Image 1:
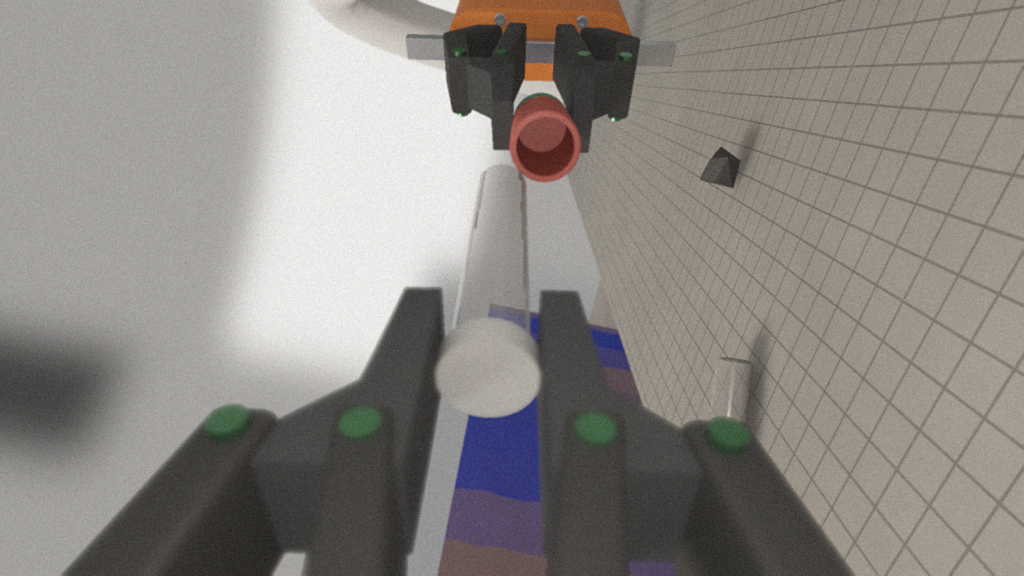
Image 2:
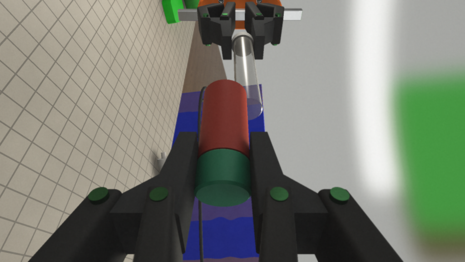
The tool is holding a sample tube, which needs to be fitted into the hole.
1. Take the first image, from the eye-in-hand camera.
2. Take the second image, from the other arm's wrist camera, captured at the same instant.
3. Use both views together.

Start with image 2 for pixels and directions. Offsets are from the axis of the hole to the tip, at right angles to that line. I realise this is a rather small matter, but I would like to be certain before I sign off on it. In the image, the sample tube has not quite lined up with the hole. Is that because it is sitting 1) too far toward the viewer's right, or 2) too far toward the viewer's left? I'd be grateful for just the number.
1
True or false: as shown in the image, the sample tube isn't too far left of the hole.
True
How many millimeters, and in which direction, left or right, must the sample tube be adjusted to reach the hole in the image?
11.5 mm, left
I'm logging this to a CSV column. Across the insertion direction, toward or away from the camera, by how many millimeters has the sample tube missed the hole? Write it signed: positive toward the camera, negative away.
-11.5
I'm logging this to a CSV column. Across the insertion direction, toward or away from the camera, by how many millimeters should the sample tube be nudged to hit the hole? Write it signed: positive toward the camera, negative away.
11.5
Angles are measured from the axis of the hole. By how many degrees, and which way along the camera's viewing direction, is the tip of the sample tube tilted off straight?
7.7° toward the camera
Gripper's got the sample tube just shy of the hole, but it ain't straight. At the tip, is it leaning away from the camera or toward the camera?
Toward
